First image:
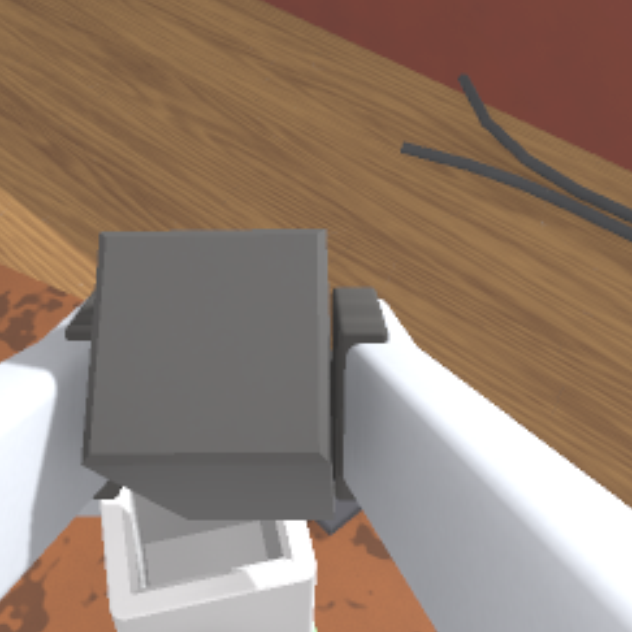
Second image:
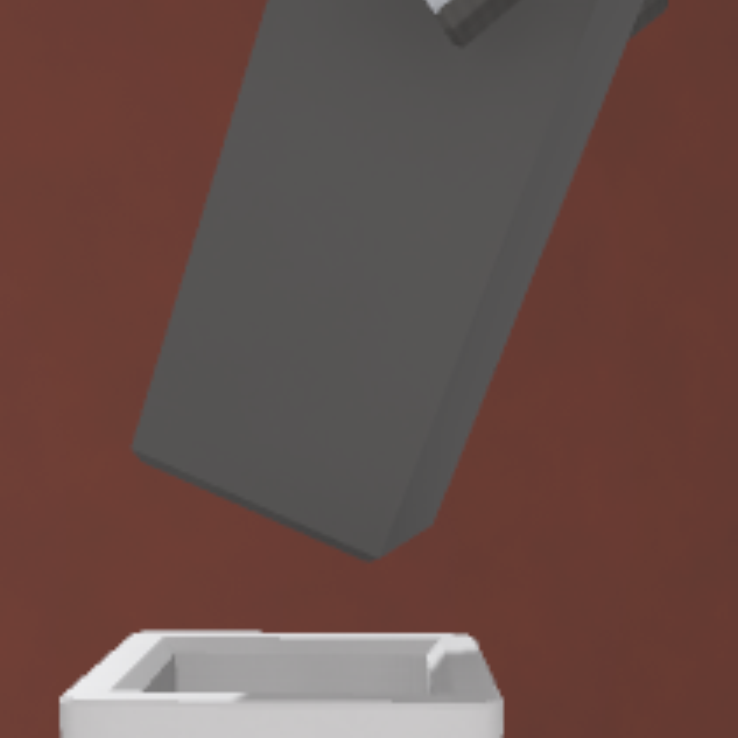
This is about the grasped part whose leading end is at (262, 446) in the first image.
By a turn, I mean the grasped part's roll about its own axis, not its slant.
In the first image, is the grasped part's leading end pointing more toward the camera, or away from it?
away
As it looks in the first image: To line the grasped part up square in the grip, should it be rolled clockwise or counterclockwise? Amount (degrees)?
1 degree clockwise
